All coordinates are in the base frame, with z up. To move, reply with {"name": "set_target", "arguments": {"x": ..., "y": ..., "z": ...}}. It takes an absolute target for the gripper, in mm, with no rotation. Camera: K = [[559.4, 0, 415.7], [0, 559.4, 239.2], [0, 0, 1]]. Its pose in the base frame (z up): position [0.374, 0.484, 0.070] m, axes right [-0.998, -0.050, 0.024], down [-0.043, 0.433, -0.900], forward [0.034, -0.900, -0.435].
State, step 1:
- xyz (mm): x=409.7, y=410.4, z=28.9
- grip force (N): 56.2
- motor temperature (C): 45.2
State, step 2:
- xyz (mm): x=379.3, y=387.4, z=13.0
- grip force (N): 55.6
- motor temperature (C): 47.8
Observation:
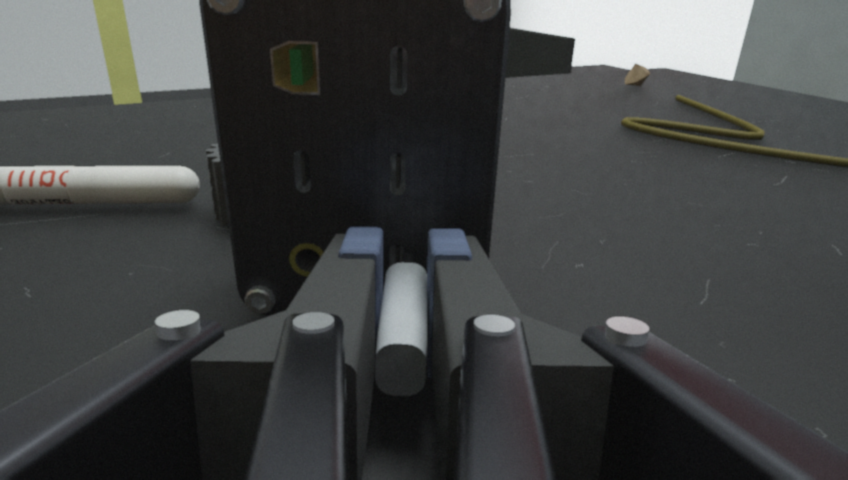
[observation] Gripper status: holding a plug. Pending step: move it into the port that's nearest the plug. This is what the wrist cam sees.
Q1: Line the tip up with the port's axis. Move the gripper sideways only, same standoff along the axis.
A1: {"name": "set_target", "arguments": {"x": 381.7, "y": 387.5, "z": 14.3}}
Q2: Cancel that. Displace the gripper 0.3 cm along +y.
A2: {"name": "set_target", "arguments": {"x": 379.3, "y": 390.4, "z": 13.0}}
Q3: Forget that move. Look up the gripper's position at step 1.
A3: x=409.7, y=410.4, z=28.9
